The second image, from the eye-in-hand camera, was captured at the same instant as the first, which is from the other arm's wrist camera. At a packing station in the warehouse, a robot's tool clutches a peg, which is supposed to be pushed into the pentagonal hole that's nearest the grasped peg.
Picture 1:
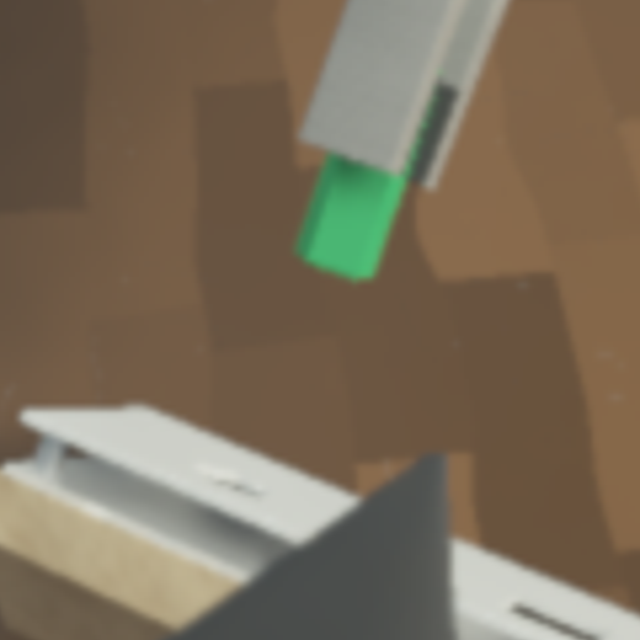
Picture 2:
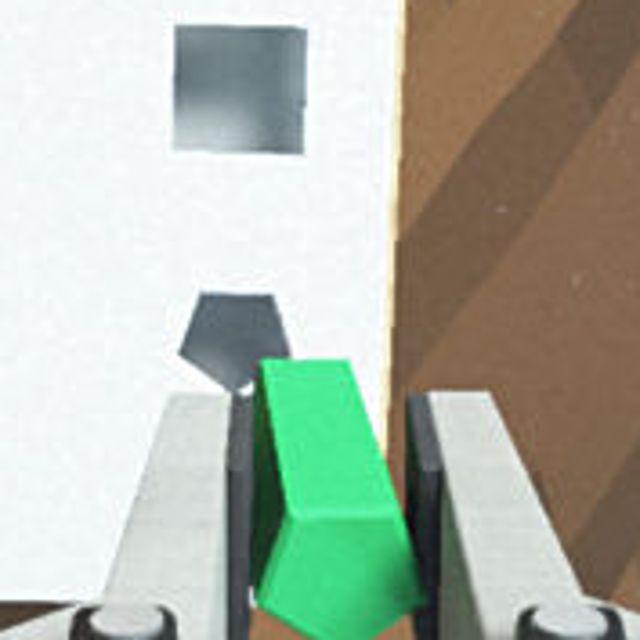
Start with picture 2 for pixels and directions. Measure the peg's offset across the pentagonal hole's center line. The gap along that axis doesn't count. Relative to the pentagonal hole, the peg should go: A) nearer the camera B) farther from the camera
B
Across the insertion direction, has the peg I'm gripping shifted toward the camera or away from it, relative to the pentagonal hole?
It has shifted toward the camera.
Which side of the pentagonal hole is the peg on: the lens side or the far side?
the lens side
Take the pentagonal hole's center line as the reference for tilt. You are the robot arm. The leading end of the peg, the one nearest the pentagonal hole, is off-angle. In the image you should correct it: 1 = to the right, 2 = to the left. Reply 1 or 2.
1
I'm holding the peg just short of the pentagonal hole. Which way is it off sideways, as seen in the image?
Right.
